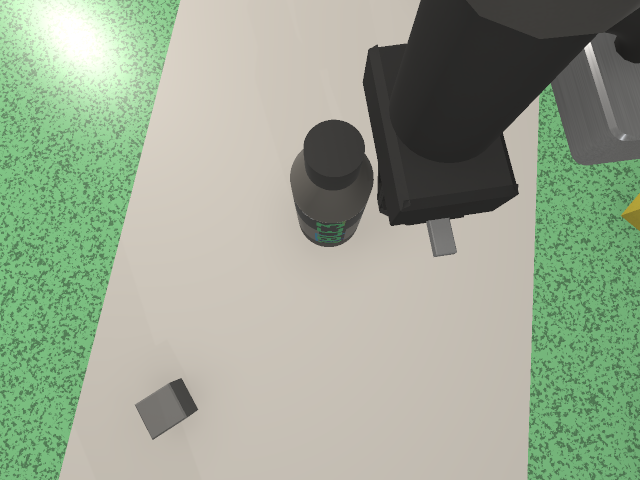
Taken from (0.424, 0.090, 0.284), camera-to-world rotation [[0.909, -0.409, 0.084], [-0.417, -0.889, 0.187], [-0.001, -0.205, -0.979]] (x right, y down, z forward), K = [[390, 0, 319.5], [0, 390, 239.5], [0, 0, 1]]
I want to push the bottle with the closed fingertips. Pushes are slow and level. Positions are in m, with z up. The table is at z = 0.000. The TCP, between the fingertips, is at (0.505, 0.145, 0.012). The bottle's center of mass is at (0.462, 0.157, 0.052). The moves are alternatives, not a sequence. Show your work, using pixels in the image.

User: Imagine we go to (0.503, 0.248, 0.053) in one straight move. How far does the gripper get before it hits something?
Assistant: Path of the gripper's tip: (389, 204) to (328, 53)
Height above the table: 0.012 m to 0.053 m
After 0.024 m, the body of the gripper hits the bottle at (364, 146).
Answer: About 0.024 m

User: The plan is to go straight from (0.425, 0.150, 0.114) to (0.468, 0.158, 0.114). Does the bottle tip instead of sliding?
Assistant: Center of mass: (330, 195)
Path: (266, 199) to (344, 147)
The push is 0.114 m up, and the edge of the base is 0.023 m past the center of mass.
Tipping takes table friction over about 0.2, and most tables have more.
Answer: Yes.
